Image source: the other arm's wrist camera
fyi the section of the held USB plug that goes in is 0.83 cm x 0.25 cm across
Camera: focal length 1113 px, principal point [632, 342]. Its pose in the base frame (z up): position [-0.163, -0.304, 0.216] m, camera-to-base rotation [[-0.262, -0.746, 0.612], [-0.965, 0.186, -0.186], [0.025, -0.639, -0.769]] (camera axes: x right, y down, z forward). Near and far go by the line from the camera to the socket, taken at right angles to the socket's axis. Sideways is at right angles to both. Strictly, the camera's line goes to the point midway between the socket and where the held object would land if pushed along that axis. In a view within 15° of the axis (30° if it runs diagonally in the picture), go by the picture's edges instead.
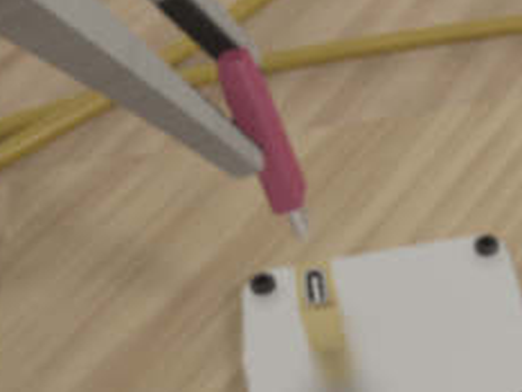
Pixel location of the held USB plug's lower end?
[304, 231]

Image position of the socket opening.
[315, 286]

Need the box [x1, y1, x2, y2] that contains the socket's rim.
[306, 270, 323, 301]

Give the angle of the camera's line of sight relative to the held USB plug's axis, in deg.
69

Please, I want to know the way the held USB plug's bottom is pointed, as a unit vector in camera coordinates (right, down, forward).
[0.21, 0.82, 0.53]

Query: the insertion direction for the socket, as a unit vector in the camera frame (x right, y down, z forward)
[-0.03, 0.64, 0.77]

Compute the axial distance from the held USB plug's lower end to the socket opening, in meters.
0.0129

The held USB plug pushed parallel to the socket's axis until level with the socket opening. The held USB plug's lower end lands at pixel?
[316, 276]

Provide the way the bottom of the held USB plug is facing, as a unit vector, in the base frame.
[-0.35, -0.15, -0.93]

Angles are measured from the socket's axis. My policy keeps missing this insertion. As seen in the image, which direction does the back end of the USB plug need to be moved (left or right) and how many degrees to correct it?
Right, 6 degrees

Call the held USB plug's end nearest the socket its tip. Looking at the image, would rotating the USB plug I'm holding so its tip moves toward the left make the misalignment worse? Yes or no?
No

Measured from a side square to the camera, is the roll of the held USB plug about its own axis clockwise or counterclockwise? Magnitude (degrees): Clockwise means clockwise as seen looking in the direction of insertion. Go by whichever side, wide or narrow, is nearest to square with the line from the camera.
13 degrees clockwise

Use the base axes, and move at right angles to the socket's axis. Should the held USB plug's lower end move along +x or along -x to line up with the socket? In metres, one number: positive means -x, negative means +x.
+0.0028

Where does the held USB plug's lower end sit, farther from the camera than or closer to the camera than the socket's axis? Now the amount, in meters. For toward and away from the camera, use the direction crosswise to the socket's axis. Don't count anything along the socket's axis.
0.0027 m farther

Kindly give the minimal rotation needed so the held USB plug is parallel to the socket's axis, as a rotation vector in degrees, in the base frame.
[9, -20, 0]

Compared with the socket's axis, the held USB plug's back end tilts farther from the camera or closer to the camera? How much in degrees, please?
21 degrees farther

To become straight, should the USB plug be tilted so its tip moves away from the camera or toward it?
It should be tilted so its tip moves away from the camera.

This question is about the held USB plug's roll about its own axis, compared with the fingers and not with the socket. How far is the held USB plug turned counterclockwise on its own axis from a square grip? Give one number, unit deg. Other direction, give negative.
+6

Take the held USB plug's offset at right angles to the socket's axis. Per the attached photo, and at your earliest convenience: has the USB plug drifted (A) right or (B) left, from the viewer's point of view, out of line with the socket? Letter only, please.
A

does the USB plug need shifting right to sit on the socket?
no
